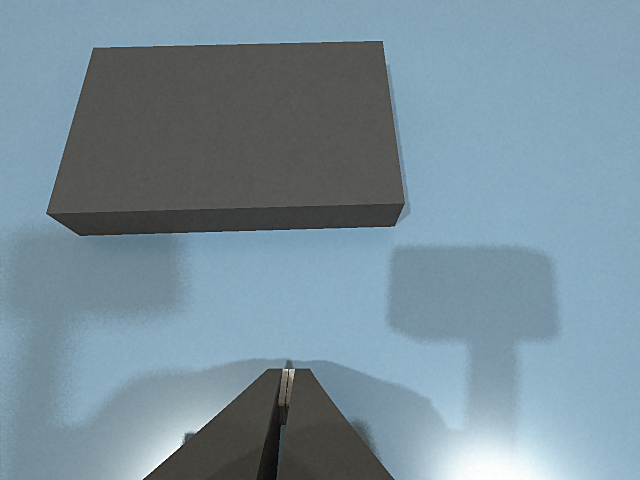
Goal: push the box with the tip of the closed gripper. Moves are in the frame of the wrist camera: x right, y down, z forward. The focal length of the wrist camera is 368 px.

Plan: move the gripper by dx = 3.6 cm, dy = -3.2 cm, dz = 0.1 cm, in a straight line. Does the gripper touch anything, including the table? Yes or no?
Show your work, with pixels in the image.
Path of the gripper's tip: (289, 378) to (400, 280)
Height above the table: 1.2 cm to 2.3 cm
Nothing is in the way.
Answer: No

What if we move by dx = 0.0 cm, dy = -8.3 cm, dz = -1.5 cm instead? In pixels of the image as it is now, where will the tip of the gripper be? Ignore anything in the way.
(284, 105)

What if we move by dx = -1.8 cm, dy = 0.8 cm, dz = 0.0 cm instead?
(233, 403)
